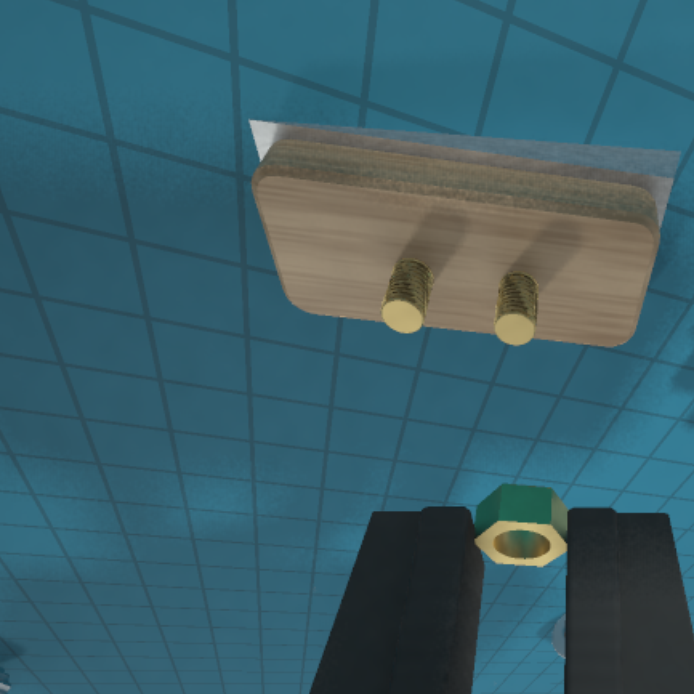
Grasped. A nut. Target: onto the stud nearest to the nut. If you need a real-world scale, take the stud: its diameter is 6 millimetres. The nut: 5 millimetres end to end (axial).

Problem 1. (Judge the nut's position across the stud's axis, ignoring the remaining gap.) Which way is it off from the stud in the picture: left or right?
Right
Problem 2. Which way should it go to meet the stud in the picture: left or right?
Left
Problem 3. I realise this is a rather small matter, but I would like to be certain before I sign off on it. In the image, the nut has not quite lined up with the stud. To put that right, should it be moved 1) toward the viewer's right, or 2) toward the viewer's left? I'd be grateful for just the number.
2
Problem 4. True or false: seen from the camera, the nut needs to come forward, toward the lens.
True
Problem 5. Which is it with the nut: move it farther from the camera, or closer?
Move it closer to the camera, 3 mm.
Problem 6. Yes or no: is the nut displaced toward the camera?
No
